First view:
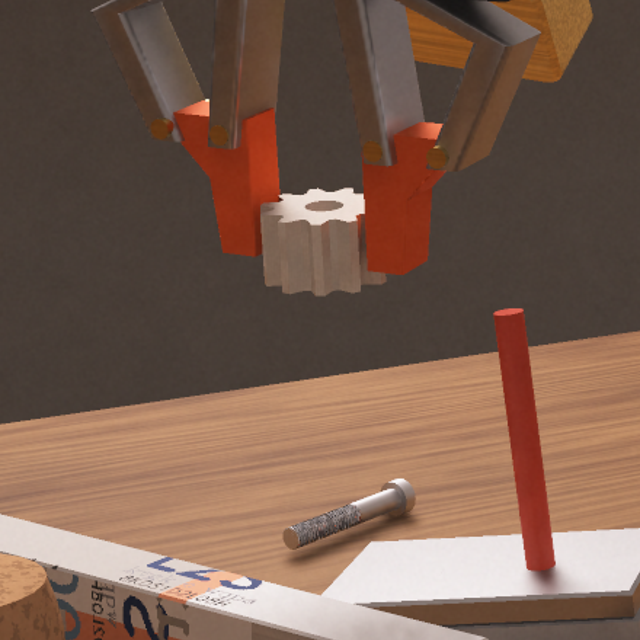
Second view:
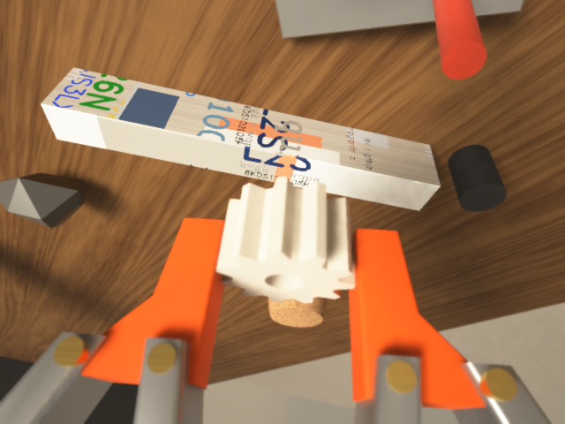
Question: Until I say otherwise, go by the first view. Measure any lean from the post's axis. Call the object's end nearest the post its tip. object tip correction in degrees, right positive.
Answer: 4.8
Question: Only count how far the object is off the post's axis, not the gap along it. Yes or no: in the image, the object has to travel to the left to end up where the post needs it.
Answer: No
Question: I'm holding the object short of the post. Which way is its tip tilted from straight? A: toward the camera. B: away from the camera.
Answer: B
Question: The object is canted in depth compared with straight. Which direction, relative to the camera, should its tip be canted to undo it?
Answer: Toward the camera
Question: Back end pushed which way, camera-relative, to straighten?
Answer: Away from the camera.
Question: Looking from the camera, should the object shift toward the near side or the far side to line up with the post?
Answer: Far side
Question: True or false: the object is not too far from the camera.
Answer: True
